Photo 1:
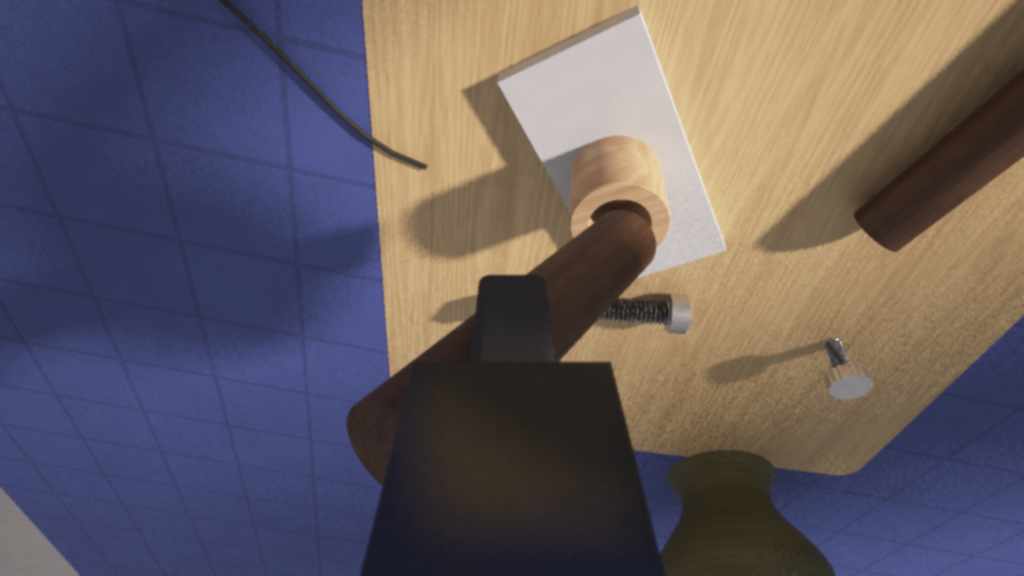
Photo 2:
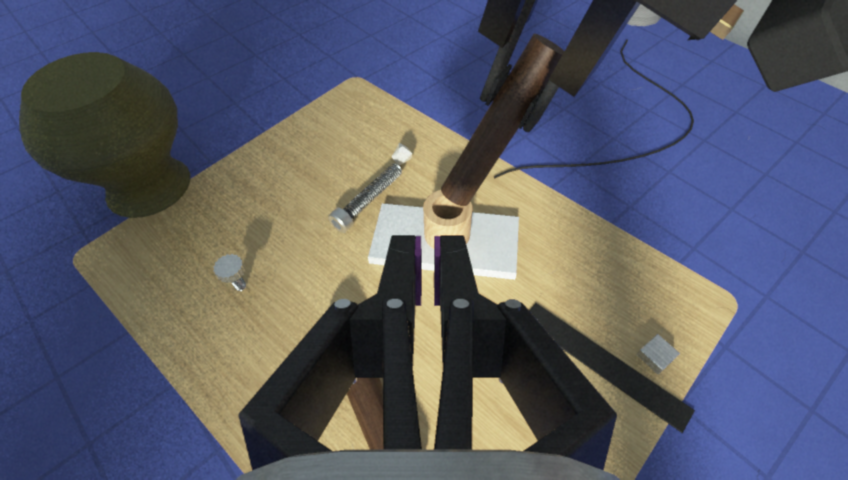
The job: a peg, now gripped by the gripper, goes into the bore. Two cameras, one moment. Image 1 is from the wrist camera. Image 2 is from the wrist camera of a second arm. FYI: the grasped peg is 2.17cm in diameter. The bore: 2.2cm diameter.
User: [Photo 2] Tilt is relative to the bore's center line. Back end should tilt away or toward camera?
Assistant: toward

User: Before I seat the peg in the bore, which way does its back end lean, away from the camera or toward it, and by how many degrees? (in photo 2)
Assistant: Away from the camera, by 17 degrees.

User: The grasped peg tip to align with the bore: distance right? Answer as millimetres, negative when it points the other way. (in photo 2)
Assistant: -5

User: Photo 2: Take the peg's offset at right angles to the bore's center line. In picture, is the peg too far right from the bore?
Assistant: Yes

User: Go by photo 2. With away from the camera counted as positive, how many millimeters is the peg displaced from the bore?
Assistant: -3 mm

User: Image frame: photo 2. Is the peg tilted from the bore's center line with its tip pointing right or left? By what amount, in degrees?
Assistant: Left, 27 degrees

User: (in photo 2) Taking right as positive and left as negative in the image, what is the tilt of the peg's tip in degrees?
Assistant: -27°
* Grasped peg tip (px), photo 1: (623, 242)
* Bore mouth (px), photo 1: (619, 225)
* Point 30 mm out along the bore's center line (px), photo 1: (625, 284)
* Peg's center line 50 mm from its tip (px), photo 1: (549, 309)
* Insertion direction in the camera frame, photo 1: [0.08, -0.69, 0.72]
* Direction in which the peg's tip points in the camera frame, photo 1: [0.53, -0.40, 0.75]
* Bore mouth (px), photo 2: (447, 207)
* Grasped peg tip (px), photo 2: (455, 195)
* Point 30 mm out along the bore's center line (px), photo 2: (448, 177)
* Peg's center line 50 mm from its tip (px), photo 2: (493, 134)
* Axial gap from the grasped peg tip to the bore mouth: 16 mm
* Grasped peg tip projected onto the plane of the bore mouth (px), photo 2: (454, 210)
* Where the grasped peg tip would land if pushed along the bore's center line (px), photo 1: (620, 212)

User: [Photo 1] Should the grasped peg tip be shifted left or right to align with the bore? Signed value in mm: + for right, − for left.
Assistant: -1

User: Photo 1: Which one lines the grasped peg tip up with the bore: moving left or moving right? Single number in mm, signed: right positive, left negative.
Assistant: -1
